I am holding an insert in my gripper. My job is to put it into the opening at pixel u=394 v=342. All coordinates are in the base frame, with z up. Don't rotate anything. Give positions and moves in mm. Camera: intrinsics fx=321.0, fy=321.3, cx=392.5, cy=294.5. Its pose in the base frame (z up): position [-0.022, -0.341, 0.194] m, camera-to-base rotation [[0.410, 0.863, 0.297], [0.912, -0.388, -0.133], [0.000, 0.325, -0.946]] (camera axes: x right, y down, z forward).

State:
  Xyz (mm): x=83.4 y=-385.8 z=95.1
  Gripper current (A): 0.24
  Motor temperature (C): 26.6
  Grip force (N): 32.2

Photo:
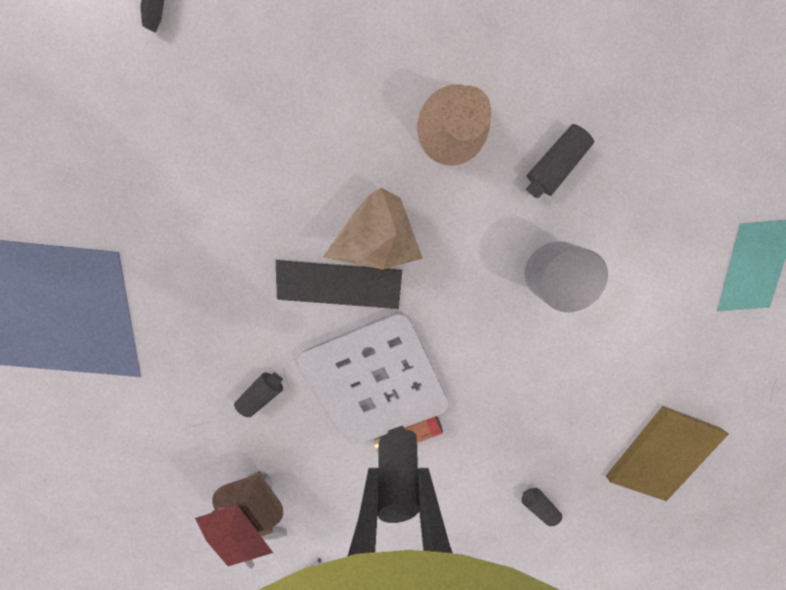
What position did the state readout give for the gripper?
x=83.4 y=-385.8 z=95.1
